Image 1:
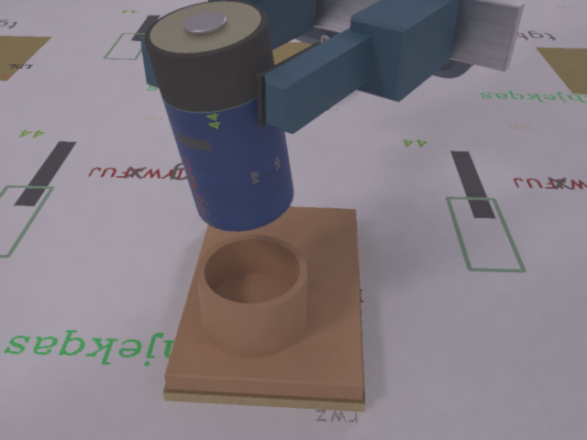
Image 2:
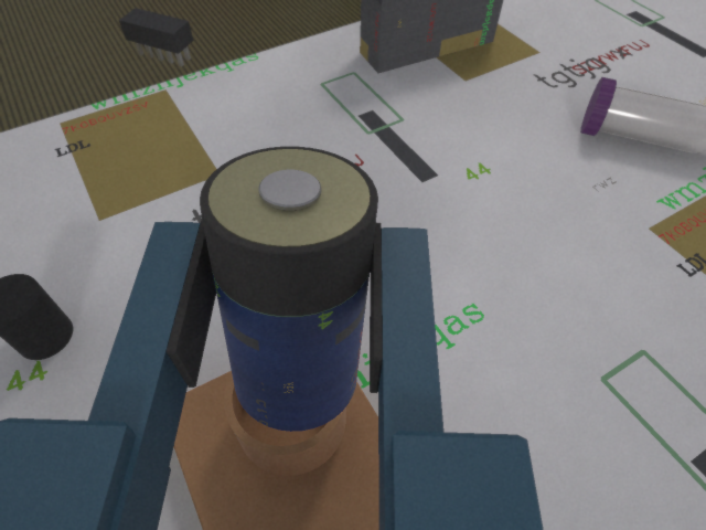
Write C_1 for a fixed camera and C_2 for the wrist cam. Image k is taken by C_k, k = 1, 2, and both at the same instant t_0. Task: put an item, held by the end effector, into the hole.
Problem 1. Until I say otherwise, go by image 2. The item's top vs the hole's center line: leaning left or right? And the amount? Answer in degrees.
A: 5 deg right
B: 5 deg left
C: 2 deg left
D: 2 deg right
A
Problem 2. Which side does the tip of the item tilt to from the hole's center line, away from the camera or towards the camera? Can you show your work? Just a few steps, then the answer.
Tip at (296, 375)
50 mm back along its center line: (291, 236)
If it were straight, that would be at (275, 266)
The difference has a component of 27.8 px away from the camera
At about 4.0 px/mm, that's 27.8 / 4.0 = 7.0 mm
Its top leans asin(7.0 / 50) = 8° that way, so its tip points towards the camera
Answer: towards
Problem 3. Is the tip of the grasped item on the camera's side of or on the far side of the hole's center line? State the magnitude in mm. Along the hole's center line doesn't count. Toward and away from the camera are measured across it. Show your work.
Image 2: tip at (296, 375), hole at (285, 392)
Image 1: tip at (245, 197), hole at (252, 269)
Let g be the gap along the axis, d the offset away from image 2's camera, and s the offset to the right in image 2
s ≈ 4.1 mm
In image 2 it looks 3.6 mm out along the axis: 0.39 g + 0.92 d - 0.03 s = 3.6
In image 1 it looks 23.9 mm out along the axis: 0.74 g - 0.62 d + 0.25 s = 23.9
Solving: g = 25.3 mm, d = -6.7 mm
Answer: camera's side, 6.7 mm
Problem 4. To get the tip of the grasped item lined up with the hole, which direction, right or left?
left
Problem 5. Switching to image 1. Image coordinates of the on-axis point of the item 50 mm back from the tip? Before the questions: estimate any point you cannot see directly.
(214, 63)
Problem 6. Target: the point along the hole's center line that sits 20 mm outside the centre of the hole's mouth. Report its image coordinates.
(250, 223)
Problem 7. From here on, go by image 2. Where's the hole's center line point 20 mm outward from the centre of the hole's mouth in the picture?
(278, 365)
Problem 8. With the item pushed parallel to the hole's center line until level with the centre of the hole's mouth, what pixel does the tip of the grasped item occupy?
(302, 408)
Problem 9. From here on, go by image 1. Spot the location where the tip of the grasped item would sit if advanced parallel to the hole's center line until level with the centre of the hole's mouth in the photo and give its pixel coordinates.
(248, 254)
